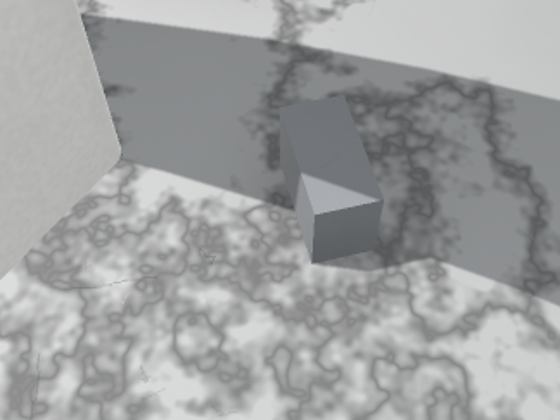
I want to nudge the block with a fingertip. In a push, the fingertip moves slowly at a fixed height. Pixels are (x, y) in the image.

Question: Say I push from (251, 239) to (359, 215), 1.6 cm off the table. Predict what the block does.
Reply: It slides, and turns counterclockwise by about 50° (seen from above).
